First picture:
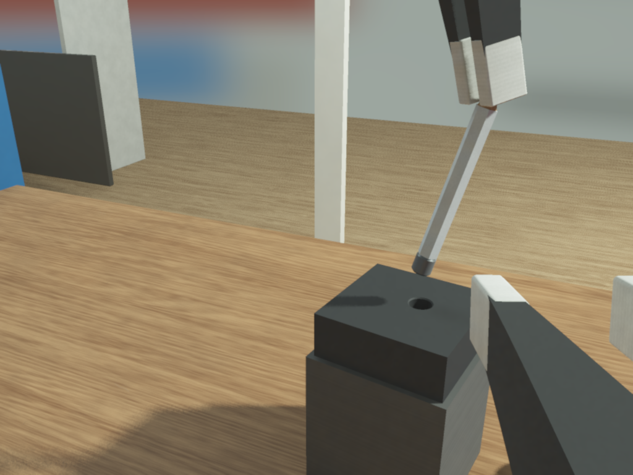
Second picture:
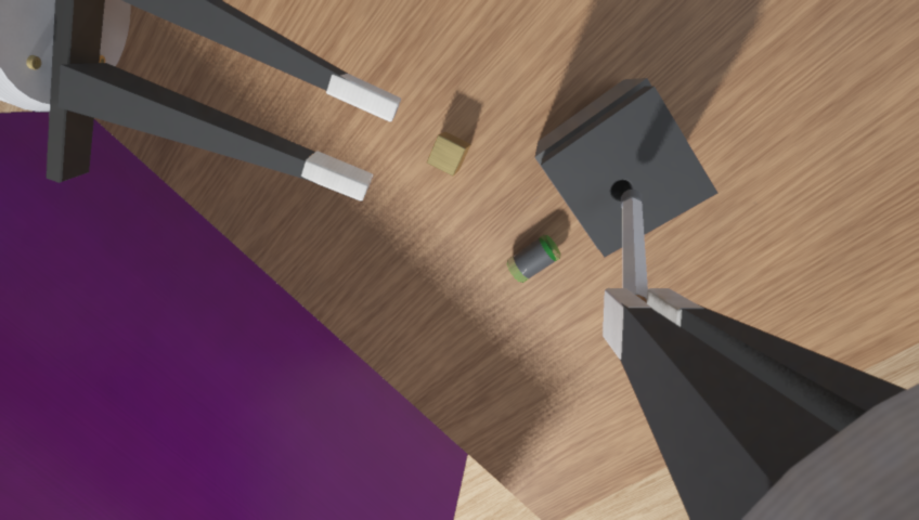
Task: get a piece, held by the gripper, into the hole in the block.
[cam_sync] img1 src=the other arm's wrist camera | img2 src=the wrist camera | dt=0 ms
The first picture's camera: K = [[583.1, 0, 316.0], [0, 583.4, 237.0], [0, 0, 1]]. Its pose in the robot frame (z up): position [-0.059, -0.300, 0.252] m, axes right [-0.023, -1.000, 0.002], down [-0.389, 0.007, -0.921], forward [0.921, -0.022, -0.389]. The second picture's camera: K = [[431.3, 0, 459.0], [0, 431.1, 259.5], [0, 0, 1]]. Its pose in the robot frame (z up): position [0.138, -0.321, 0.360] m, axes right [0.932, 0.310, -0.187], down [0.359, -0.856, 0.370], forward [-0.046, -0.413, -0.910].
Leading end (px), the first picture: [420, 271]
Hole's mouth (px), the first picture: [420, 303]
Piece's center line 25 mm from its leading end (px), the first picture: [438, 227]
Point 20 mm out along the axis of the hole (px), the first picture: [423, 267]
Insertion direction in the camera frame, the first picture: [0.00, 0.92, 0.39]
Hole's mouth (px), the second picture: [621, 190]
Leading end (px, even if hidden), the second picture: [631, 197]
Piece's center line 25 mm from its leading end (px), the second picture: [632, 221]
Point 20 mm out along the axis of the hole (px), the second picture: [627, 198]
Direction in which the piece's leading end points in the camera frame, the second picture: [0.29, -0.58, 0.76]
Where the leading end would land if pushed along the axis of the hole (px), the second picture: [626, 190]
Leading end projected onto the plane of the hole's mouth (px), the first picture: [418, 301]
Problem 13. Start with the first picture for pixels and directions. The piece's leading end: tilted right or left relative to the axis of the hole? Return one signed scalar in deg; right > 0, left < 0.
-16
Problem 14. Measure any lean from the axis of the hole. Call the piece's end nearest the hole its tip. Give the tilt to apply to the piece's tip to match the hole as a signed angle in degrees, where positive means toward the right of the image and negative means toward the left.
+16°
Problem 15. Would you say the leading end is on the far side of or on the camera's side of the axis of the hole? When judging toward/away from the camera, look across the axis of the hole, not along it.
Far side
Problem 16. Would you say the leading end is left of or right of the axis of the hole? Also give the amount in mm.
1.4 mm left
